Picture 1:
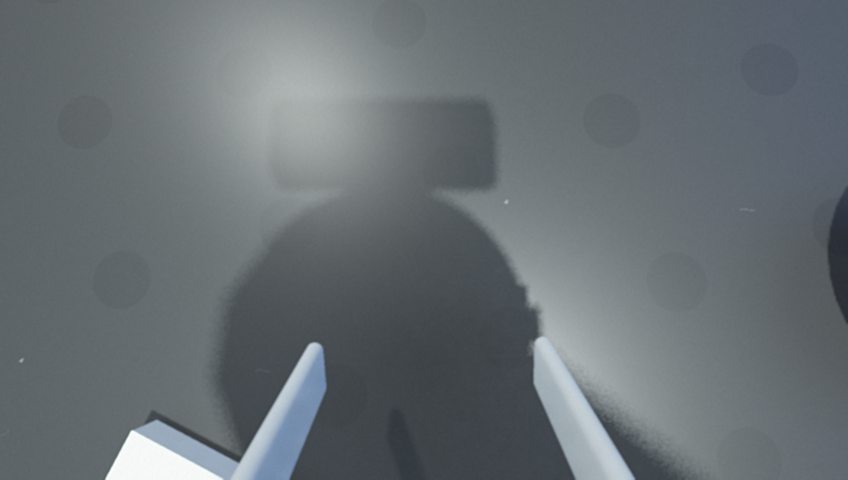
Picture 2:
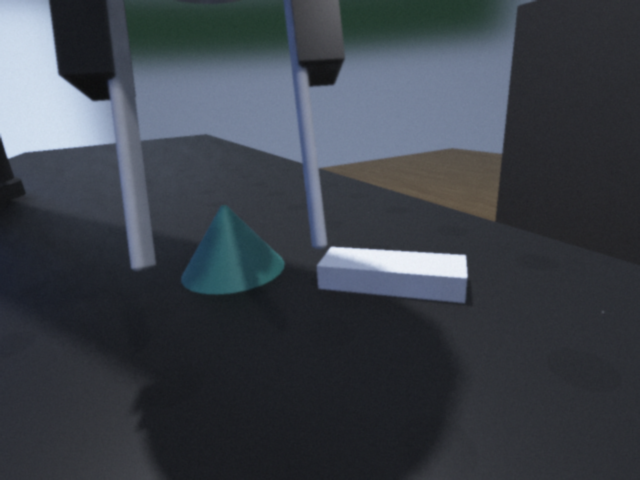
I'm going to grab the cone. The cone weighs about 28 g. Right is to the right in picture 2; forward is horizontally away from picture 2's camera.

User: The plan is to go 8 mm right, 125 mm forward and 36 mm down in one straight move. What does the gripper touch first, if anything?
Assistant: The cone
